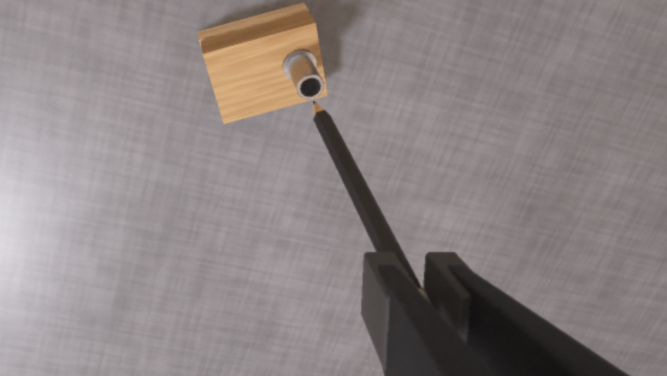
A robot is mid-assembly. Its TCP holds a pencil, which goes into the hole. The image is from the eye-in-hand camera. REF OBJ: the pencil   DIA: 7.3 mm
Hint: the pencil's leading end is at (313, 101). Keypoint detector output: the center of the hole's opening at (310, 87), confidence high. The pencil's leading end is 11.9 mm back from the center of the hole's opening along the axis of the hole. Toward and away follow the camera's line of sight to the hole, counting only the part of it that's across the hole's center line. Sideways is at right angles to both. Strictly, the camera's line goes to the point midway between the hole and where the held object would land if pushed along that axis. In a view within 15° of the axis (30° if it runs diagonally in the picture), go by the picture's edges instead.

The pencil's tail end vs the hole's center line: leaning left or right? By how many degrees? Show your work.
Leading end at (313, 101)
50 mm back along its center line: (347, 167)
If it were straight, that would be at (346, 167)
The difference has a component of 0.6 px right
At about 2.8 px/mm, that's 0.6 / 2.8 = 0.2 mm
Its tail end leans asin(0.2 / 50) = 0° that way
=> 0 deg

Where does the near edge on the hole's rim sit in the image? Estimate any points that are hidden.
(306, 79)

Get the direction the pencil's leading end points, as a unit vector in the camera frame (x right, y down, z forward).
[-0.14, -0.56, 0.82]

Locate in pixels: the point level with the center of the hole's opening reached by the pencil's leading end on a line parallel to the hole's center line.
(307, 88)
